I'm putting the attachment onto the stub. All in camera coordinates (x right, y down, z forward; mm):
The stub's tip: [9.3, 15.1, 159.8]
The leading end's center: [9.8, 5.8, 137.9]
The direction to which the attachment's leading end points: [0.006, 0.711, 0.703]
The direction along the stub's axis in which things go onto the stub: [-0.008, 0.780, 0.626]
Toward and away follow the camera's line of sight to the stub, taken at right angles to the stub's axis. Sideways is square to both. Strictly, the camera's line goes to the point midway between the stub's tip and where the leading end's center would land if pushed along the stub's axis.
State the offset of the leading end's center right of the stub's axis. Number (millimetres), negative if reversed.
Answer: 1.5

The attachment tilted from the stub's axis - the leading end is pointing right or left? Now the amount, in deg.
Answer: 0 degrees

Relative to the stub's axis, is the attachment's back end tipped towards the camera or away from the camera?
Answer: Towards

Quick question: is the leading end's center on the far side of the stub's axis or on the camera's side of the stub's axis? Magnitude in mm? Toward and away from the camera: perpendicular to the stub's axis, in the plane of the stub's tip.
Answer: Camera's side, 11.1 mm
